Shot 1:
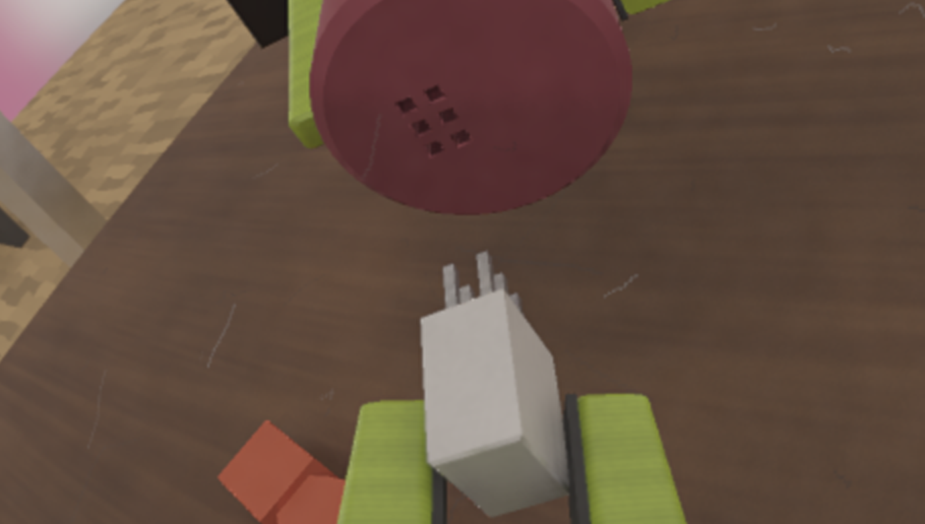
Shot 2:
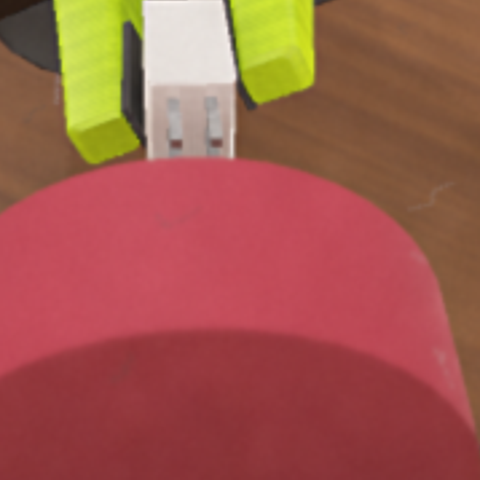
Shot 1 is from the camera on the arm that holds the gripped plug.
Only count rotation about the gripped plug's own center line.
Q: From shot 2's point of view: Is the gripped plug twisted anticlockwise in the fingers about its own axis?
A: no
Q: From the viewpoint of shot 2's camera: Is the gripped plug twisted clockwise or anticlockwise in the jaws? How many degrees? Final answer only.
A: 25° clockwise
